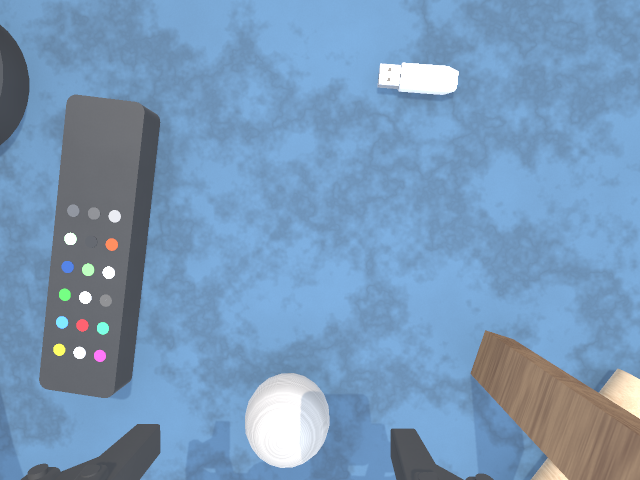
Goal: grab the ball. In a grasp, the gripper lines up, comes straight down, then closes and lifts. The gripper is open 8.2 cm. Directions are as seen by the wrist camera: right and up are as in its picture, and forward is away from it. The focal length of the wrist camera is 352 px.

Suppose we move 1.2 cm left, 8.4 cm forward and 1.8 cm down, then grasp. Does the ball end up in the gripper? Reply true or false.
true

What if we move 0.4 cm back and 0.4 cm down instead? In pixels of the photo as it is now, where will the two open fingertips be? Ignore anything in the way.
(155, 455) and (392, 460)

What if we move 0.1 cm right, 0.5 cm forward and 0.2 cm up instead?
(167, 425) and (389, 429)
